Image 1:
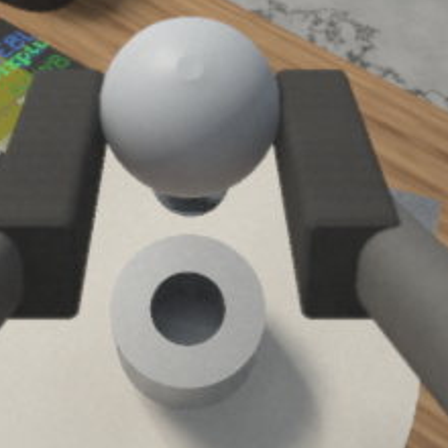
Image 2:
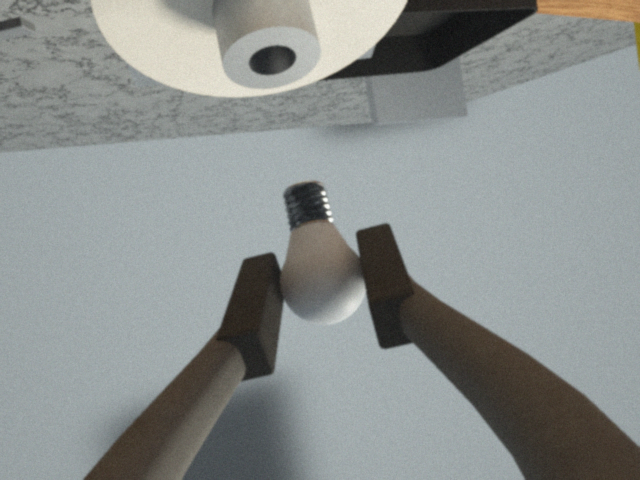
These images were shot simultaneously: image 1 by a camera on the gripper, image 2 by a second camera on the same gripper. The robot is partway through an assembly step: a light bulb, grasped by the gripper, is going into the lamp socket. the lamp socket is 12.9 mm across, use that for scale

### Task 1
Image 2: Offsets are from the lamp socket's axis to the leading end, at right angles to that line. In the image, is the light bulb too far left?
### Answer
No

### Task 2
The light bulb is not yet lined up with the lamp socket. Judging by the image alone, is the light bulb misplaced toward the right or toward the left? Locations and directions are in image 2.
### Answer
Toward the right

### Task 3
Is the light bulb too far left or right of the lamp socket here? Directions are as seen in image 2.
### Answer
right

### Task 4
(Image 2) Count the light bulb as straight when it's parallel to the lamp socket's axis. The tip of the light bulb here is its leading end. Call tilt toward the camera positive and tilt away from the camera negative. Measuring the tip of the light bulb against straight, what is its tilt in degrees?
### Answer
-5°

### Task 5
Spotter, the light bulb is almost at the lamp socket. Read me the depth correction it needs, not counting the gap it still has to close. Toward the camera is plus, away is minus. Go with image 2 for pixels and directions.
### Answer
+8 mm
